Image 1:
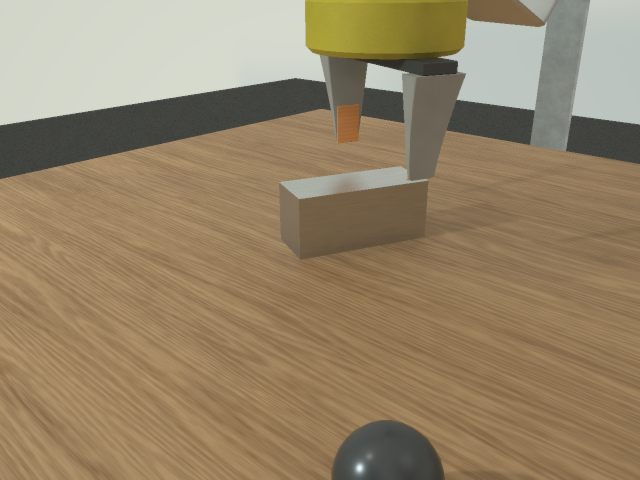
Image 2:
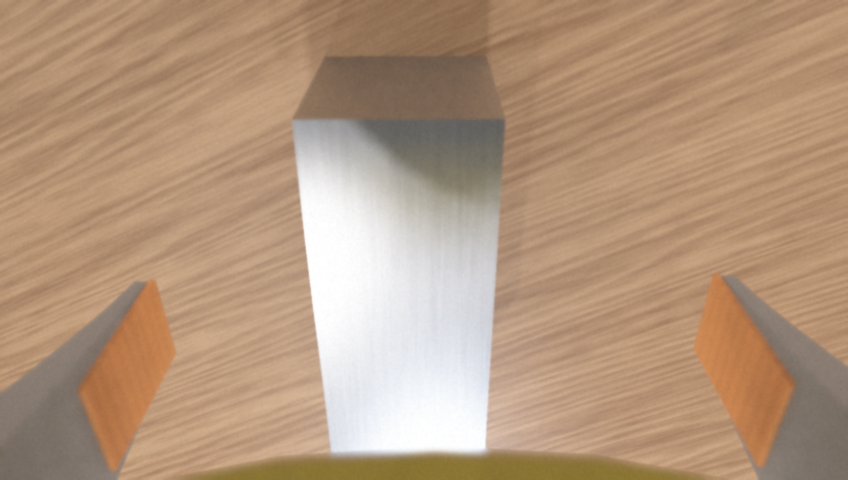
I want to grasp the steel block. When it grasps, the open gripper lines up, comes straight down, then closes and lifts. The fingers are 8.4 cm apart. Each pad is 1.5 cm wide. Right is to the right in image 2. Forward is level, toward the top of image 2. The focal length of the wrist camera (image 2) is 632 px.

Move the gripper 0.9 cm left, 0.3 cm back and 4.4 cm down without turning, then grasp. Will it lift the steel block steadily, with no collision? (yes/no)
yes

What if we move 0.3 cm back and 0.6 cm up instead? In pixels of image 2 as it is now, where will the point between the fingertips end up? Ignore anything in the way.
[433, 353]

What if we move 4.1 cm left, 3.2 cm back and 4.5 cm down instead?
[261, 305]

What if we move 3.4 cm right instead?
[648, 315]

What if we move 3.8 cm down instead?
[429, 202]
